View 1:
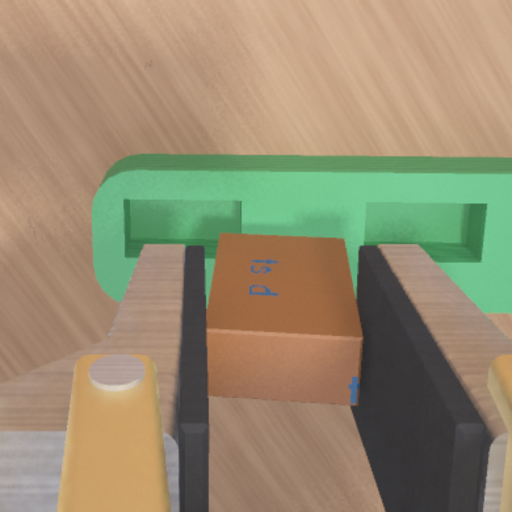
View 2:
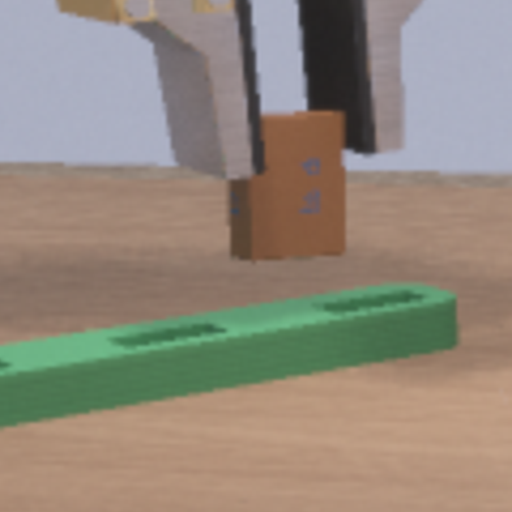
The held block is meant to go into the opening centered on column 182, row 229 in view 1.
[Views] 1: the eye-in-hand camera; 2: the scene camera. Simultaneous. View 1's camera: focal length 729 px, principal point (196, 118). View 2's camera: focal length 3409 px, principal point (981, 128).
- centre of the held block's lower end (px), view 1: (280, 262)
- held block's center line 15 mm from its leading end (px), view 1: (280, 316)
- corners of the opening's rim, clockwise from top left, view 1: (123, 199), (241, 200), (240, 259), (125, 257)
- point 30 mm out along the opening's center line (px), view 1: (170, 321)
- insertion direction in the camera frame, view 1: [0.03, -0.25, 0.97]
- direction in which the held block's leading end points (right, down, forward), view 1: [0.11, -0.30, 0.95]
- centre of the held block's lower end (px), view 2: (288, 256)
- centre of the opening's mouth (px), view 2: (371, 302)
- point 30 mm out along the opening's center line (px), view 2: (360, 144)
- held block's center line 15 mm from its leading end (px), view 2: (286, 175)
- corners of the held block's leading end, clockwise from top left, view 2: (230, 257), (323, 250), (346, 254), (251, 261)
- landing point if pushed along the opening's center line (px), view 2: (292, 314)
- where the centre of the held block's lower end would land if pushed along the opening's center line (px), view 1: (275, 234)

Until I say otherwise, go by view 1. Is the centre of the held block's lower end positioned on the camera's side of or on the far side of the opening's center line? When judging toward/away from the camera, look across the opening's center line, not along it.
far side

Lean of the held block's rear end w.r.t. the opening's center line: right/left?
left

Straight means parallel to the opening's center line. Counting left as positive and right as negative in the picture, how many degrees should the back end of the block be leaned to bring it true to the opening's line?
-4°

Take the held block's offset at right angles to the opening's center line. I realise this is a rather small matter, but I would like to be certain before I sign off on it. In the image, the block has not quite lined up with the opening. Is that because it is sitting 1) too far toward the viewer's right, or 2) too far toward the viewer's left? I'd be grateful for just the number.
1

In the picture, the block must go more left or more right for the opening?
More left

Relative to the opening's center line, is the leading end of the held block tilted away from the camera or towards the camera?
towards

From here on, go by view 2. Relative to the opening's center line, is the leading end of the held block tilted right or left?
left
